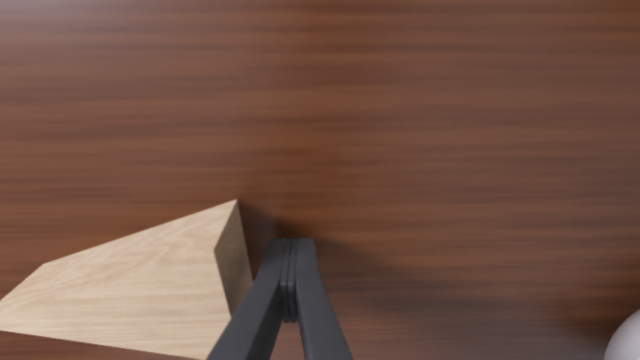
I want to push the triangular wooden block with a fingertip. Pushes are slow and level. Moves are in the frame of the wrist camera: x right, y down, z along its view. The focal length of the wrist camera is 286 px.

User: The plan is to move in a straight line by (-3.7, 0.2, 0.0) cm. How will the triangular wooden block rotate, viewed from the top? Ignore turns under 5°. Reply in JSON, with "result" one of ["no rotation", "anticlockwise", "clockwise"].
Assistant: {"result": "no rotation"}
